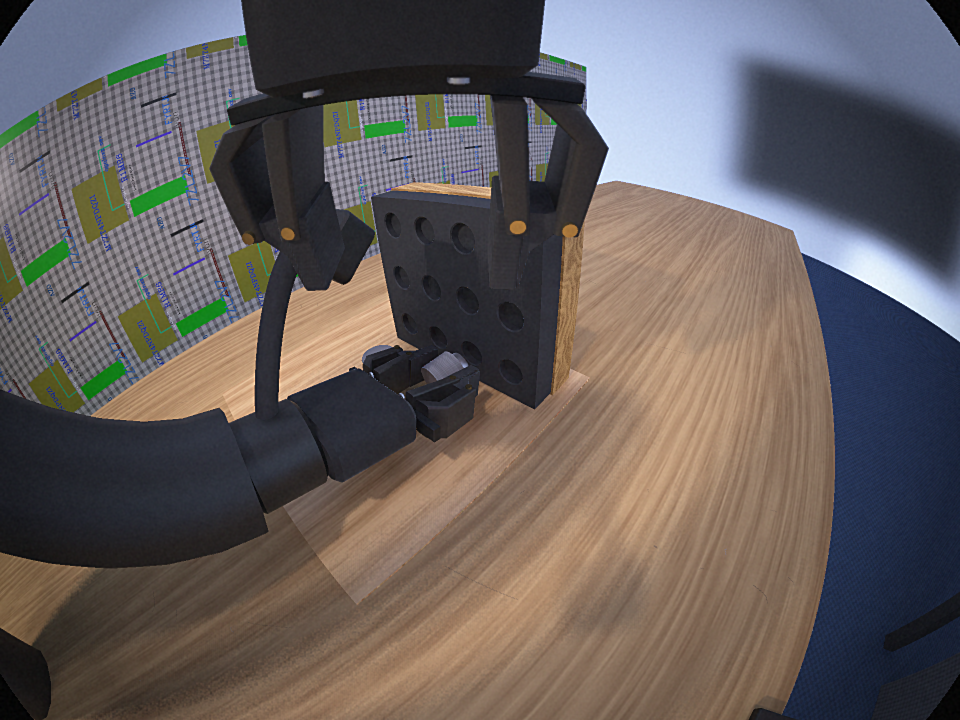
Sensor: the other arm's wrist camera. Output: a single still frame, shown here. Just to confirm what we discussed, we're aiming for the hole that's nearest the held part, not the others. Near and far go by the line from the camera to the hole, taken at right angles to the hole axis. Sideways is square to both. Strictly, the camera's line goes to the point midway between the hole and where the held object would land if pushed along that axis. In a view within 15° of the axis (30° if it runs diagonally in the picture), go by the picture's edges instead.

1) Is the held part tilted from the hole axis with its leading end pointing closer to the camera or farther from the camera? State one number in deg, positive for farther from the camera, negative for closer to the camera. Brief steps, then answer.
If it were straight, the held part would be seen about 57° from end-on
It's seen about 69° from end-on
Its rear end leans 69 - 57 = 12° farther from the camera, so its leading end points closer to the camera
Answer: -12
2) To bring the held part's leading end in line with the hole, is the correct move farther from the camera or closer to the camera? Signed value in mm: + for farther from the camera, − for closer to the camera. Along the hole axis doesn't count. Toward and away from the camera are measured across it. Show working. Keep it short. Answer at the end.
Leading end at (461, 362), hole at (471, 353)
Gap along the axis ≈ 15.0 mm
Pushed straight in, it lands at (474, 353)
Its miss has a component of 2.4 px closer to the camera
Scale that way ≈ 0.69 px/mm
Offset = 2.4 / 0.69 = 3.5 mm
Answer: +3.5
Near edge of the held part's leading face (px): (465, 360)
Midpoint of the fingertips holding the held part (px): (453, 369)
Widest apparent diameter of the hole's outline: 26 px
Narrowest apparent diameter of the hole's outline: 15 px
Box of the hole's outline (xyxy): [461, 342, 481, 365]
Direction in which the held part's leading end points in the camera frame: [0.73, -0.55, 0.40]
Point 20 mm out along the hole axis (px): (454, 365)
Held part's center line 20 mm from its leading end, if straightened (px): (444, 375)
